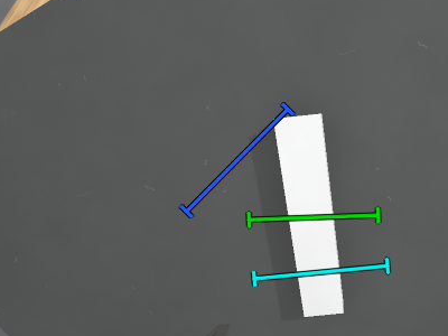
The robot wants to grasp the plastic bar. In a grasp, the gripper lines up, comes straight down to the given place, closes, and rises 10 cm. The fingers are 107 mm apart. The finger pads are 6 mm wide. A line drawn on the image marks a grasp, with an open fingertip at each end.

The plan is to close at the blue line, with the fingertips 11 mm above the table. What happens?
A finger catches its edge, and pushes it aside.
